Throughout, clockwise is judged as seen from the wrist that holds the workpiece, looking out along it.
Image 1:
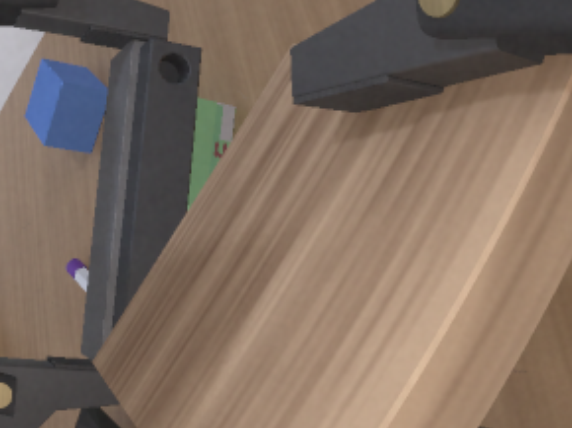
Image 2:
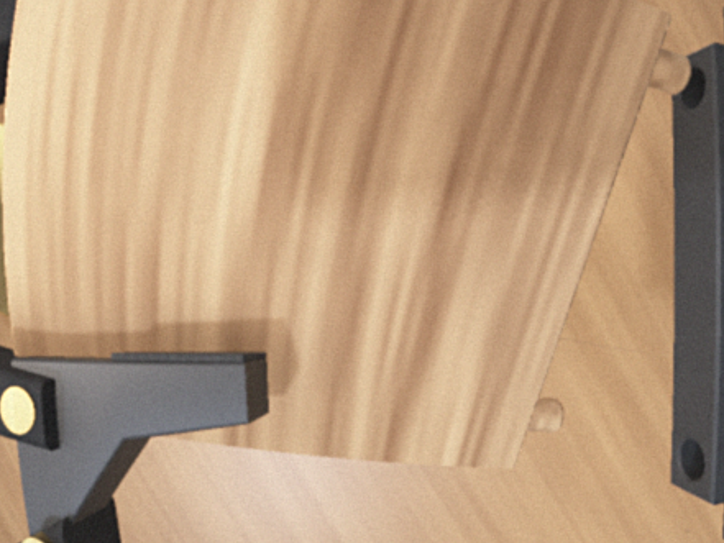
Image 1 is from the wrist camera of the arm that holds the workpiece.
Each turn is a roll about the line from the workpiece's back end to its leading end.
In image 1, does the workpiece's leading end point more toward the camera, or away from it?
away
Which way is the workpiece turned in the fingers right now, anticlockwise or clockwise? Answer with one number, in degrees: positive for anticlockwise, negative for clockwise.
-31.6
